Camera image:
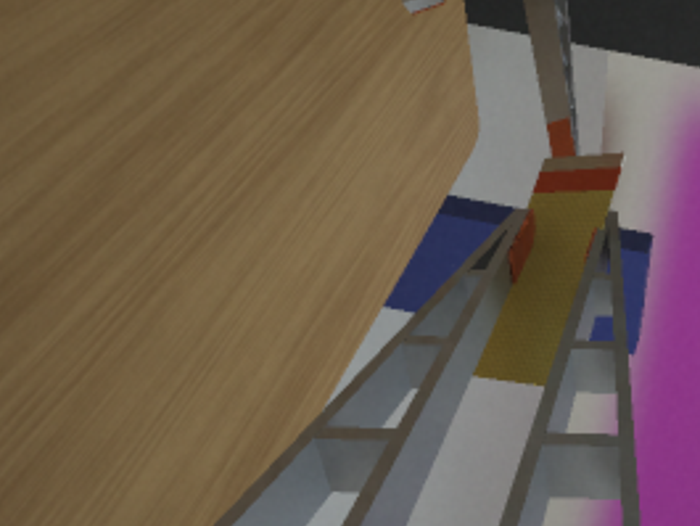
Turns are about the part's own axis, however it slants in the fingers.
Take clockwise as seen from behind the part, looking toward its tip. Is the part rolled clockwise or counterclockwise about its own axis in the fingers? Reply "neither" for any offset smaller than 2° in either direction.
Counterclockwise

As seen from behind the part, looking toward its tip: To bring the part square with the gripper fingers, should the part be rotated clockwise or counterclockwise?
Clockwise
